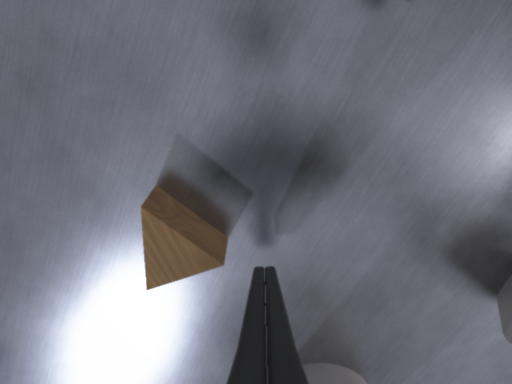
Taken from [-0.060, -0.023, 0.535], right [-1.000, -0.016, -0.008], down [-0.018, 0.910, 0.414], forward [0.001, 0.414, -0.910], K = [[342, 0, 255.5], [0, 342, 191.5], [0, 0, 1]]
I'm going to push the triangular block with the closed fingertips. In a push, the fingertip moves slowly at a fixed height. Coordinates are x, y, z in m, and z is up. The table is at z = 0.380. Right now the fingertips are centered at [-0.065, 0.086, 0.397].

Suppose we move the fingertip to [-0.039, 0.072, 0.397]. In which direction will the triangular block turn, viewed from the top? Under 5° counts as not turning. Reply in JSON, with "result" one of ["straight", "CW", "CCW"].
{"result": "CCW"}
